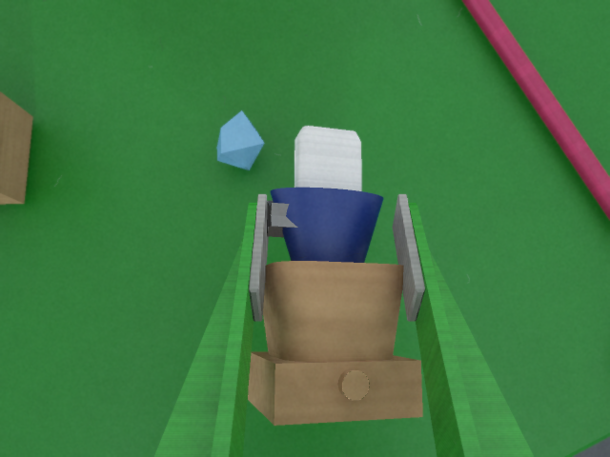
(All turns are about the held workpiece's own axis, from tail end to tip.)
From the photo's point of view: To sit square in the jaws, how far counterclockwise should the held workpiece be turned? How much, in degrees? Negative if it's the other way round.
17
